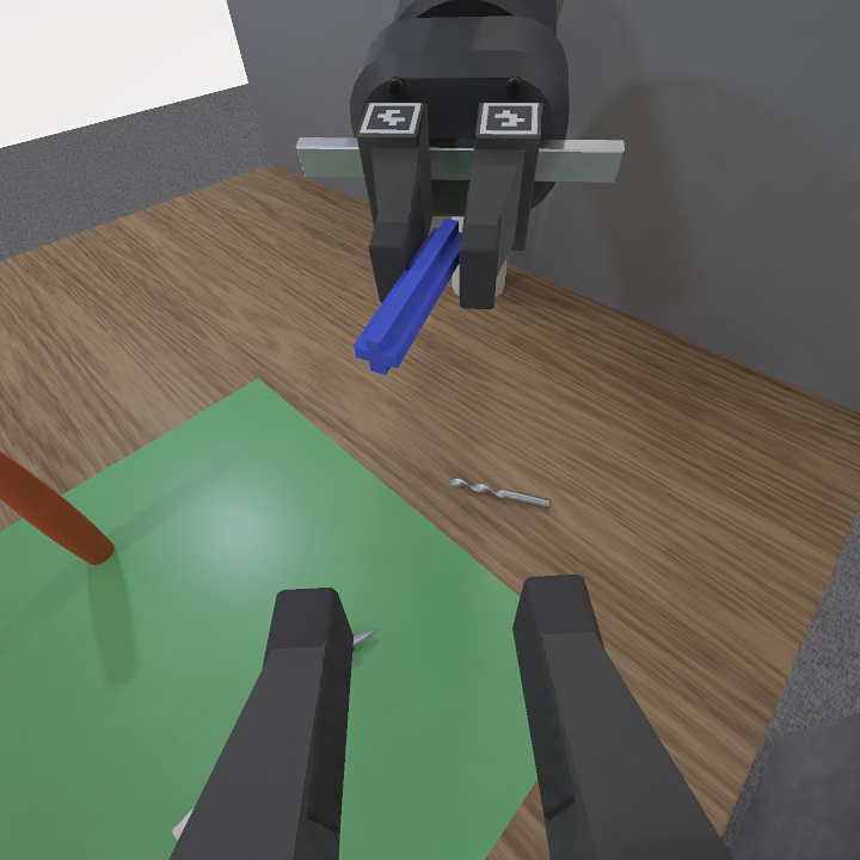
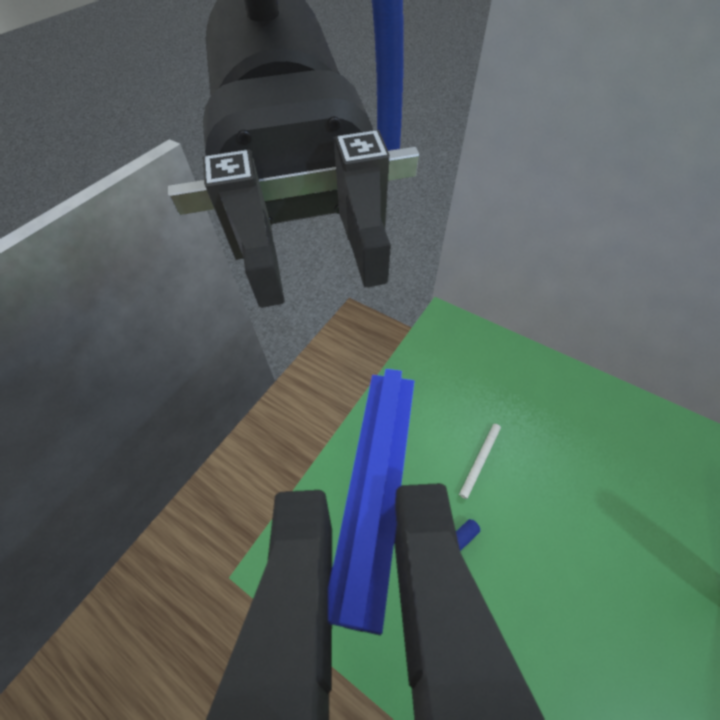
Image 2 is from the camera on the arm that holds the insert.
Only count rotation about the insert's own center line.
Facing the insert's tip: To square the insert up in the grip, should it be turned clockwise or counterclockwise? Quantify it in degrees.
1° counterclockwise
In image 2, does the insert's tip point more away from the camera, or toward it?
away
